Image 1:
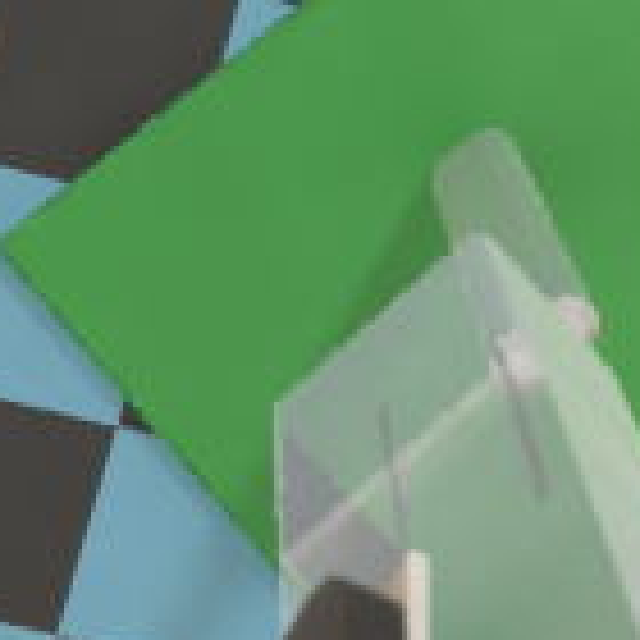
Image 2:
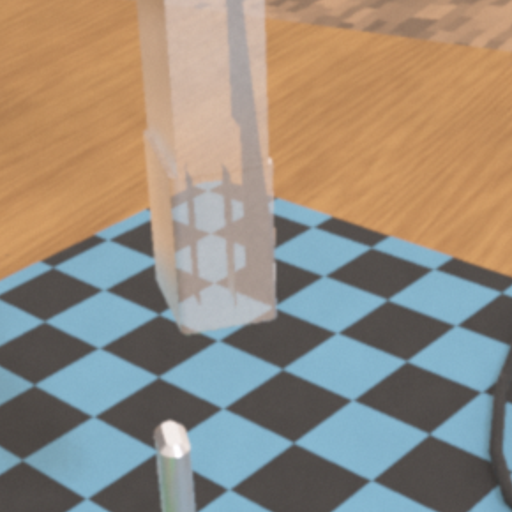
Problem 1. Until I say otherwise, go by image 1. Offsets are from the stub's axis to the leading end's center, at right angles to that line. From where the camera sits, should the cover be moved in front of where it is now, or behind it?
behind
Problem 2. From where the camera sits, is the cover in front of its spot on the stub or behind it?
in front
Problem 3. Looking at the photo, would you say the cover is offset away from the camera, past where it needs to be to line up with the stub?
No
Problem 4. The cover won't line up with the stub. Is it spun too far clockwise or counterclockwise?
It's spun 3° too far counterclockwise.
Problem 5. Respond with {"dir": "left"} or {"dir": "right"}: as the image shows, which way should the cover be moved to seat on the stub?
{"dir": "right"}
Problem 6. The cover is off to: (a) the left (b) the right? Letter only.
a
